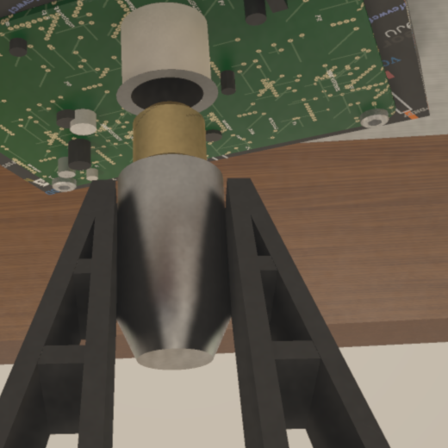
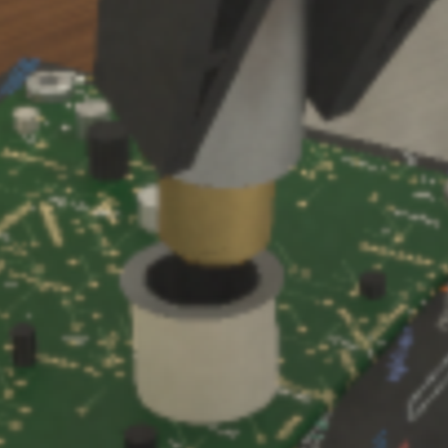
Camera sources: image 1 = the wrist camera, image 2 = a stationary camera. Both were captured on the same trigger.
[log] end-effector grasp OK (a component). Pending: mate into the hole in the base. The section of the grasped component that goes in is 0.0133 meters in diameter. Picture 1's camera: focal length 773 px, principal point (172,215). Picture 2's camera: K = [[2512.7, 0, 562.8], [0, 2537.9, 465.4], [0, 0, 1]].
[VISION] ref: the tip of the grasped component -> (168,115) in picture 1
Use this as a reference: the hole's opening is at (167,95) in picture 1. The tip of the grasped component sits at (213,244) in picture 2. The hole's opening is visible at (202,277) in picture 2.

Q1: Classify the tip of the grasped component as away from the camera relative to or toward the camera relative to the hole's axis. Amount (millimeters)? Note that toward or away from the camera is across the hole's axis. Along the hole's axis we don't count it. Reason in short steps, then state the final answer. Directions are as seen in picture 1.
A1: Picture 1: tip at (168,115), hole at (167,95)
Picture 2: tip at (213,244), hole at (202,277)
Let g be the gap along the axis, d the offset away from picture 1's camera, and s the offset to the right in picture 1
s ≈ 0.1 mm
In picture 1 it looks 3.7 mm out along the axis: 0.88 g + 0.48 d = 3.7
In picture 2 it looks 1.4 mm across the axis (right is positive): -0.61 d - 0.79 s = 1.4
Solving: g = 5.5 mm, d = -2.4 mm
=> Toward, 2.4 mm

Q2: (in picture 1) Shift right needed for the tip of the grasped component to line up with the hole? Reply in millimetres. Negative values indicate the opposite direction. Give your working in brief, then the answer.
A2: Tip at (168,115), hole at (167,95)
Gap along the axis ≈ 5.6 mm
Pushed straight in, it lands at (167,89)
Its miss has a component of 0.3 px right
Scale that way ≈ 5.26 px/mm
Offset = 0.3 / 5.26 = 0.1 mm
=> -0.1

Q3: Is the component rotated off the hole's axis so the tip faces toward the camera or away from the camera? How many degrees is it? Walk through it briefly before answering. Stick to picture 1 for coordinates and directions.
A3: Tip at (168,115)
30 mm back along its center line: (172,264)
If it were straight, that would be at (176,271)
The difference has a component of 5.6 px toward the camera
At about 1.63 px/mm, that's 5.6 / 1.63 = 3.4 mm
Its back end leans asin(3.4 / 30) = 7° that way, so its tip points away from the camera
=> Away, 7°

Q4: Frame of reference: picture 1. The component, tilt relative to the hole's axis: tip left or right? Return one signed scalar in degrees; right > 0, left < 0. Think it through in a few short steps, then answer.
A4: Tip at (168,115)
30 mm back along its center line: (172,264)
If it were straight, that would be at (176,271)
The difference has a component of 3.4 px left
At about 5.86 px/mm, that's 3.4 / 5.86 = 0.6 mm
Its back end leans asin(0.6 / 30) = 1° that way, so its tip points right
=> 1
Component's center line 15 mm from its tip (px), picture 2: (219,134)
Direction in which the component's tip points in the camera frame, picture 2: [-0.14, 0.77, 0.62]
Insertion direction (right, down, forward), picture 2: [-0.04, 0.82, 0.57]
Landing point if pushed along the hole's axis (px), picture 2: (214,285)

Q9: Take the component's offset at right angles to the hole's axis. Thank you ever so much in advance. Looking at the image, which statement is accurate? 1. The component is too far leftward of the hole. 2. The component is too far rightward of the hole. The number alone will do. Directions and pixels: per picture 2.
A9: 2
